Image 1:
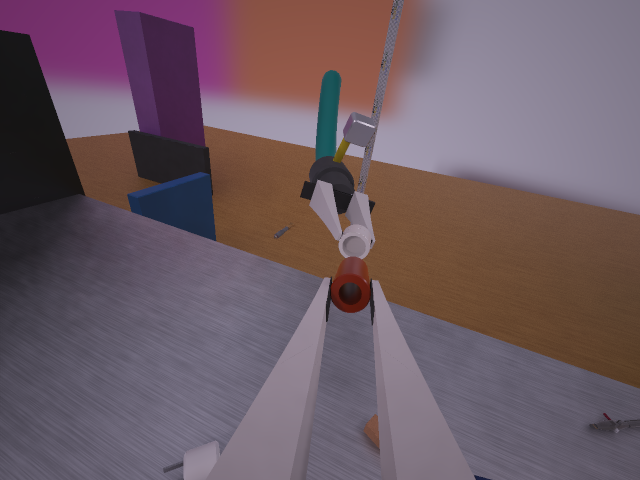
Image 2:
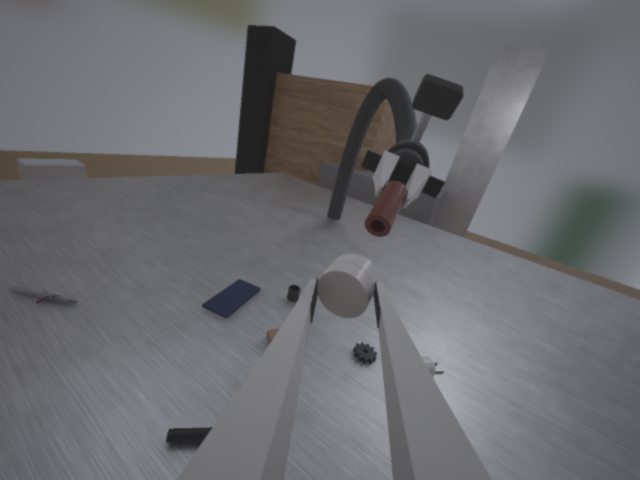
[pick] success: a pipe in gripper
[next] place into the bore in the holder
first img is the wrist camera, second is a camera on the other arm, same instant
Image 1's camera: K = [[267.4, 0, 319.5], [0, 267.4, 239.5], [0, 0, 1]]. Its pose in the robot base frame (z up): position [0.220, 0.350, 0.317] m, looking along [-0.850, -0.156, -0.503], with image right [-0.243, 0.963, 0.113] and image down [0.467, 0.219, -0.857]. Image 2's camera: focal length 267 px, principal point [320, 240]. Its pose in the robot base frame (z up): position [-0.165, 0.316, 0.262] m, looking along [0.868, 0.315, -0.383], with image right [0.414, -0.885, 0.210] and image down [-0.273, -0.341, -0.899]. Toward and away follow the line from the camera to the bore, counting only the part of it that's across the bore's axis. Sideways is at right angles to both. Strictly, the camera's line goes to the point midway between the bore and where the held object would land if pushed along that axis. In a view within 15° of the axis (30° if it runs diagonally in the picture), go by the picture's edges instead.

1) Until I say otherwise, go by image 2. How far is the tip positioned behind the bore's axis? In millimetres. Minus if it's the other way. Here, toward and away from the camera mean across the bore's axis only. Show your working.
Image 2: tip at [377, 226], bore at [354, 275]
Image 1: tip at [353, 270], bore at [353, 246]
Let g be the gap along the axis, d the offset away from image 2's camera, and s the offset to the right in image 2
s ≈ -7.8 mm
In image 2 it looks 44.2 mm out along the axis: 0.58 g - 0.82 d - 0.03 s = 44.2
In image 1 it looks 17.8 mm out along the axis: 0.41 g + 0.85 d + 0.33 s = 17.8
Solving: g = 65.2 mm, d = -7.5 mm
So: -7.5

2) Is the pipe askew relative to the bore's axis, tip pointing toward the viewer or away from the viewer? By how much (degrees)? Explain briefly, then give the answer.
Tip at [377, 226]
50 mm back along its center line: [392, 195]
If it were straight, that would be at [390, 209]
The difference has a component of 13.8 px toward the viewer
At about 1.01 px/mm, that's 13.8 / 1.01 = 13.7 mm
Its back end leans asin(13.7 / 50) = 16° that way, so its tip points away from the viewer
So: 16° away

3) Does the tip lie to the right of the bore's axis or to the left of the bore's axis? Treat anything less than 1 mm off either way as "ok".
Left
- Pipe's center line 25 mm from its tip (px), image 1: [352, 278]
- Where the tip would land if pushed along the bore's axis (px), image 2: [350, 259]
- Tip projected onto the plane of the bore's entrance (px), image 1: [361, 239]
